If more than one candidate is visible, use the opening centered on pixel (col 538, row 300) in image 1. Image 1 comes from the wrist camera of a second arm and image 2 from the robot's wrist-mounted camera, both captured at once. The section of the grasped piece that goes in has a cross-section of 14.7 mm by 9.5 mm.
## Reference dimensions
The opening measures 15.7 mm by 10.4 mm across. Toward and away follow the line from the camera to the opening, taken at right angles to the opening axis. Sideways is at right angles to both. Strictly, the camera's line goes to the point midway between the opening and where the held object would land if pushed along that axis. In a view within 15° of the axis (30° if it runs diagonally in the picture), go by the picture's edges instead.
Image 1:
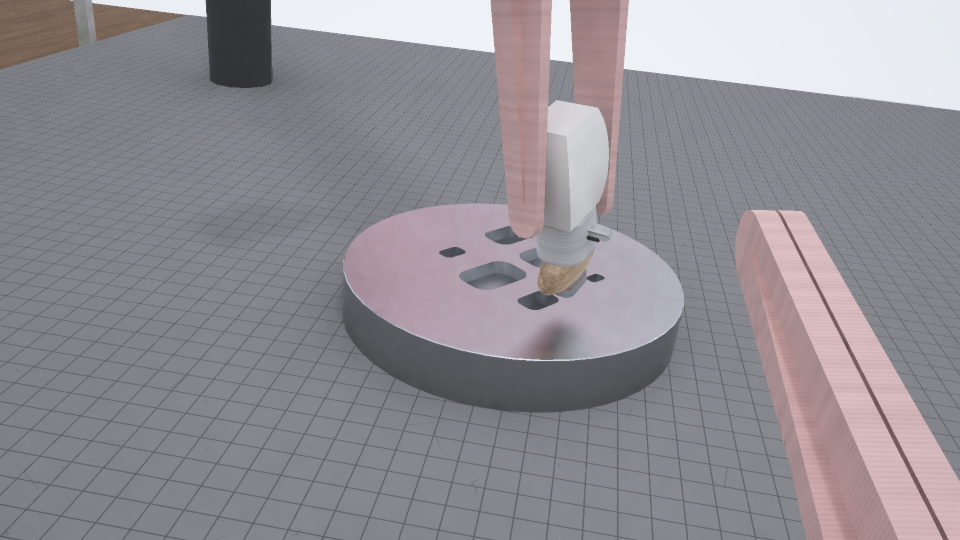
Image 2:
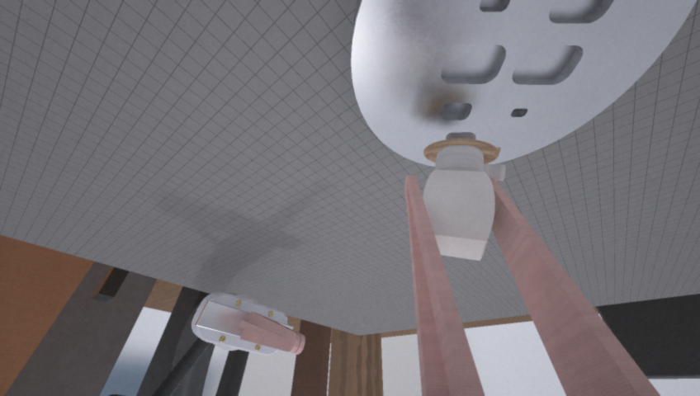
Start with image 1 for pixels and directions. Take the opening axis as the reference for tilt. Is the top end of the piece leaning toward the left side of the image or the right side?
Left side
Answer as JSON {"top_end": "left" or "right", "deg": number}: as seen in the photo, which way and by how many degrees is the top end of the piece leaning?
{"top_end": "left", "deg": 9}
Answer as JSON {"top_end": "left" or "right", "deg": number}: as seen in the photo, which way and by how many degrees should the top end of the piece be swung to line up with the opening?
{"top_end": "right", "deg": 9}
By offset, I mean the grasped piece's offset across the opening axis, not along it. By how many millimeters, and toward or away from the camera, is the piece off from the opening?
4 mm toward the camera.
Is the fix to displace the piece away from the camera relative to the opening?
Yes
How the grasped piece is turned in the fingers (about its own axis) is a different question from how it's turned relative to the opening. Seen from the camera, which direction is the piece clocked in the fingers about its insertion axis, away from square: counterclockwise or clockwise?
counterclockwise
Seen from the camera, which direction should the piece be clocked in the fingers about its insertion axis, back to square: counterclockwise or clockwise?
clockwise
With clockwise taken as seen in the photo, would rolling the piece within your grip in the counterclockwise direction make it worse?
Yes
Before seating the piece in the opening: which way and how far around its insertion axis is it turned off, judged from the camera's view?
counterclockwise 13°
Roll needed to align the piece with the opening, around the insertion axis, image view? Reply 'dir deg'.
cw 13
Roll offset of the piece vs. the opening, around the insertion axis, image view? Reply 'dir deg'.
ccw 13
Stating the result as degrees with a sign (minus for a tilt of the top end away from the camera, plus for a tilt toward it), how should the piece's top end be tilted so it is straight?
-12°
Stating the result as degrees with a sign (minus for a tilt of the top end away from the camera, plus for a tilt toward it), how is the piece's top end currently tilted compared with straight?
+12°
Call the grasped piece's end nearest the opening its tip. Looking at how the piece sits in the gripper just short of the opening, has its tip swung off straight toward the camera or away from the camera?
Its tip has swung 12° away from the camera.
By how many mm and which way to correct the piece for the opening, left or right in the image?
10 mm left
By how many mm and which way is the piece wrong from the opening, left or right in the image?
10 mm right
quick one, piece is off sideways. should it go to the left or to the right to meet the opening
to the left
